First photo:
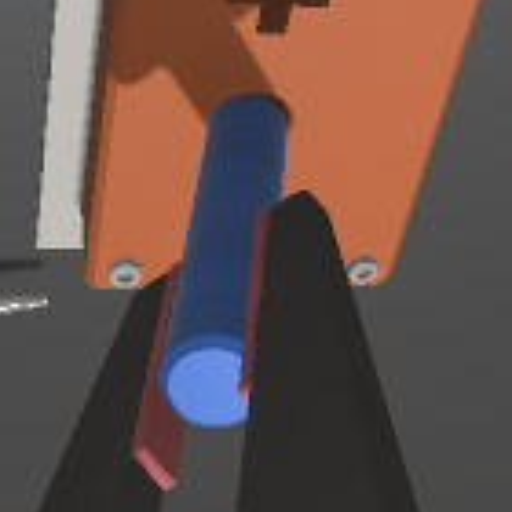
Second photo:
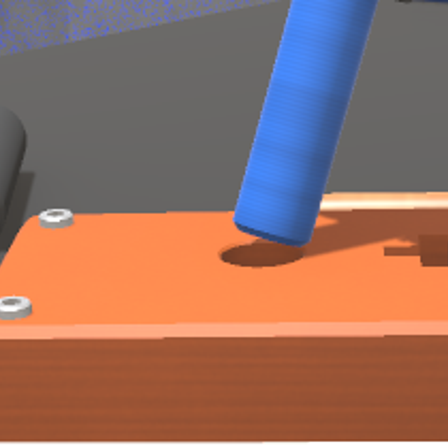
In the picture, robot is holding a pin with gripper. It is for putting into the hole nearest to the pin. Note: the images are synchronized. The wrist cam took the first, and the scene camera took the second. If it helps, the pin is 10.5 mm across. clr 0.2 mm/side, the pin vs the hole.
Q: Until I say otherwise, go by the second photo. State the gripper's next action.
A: Tilt the pin's tail end 16.8 degrees to the left and 13.0 degrees nearer to the camera, pivoting on its leading end. Shift the pin 1.0 mm to the left and 0.8 mm nearer to the camera. Then slide it straight in.
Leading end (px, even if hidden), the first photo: (248, 127)
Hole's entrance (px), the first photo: (251, 124)
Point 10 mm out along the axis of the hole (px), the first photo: (262, 177)
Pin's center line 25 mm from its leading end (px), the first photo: (235, 221)
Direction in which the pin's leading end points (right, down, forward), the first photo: [0.00, -0.38, 0.92]
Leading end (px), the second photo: (269, 238)
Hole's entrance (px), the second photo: (261, 252)
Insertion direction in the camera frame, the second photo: [0.05, 0.88, 0.47]
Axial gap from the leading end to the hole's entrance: 1.7 mm
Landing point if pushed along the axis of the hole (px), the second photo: (269, 250)
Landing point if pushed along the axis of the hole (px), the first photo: (246, 119)
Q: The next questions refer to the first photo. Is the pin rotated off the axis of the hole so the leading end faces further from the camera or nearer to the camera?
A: Further
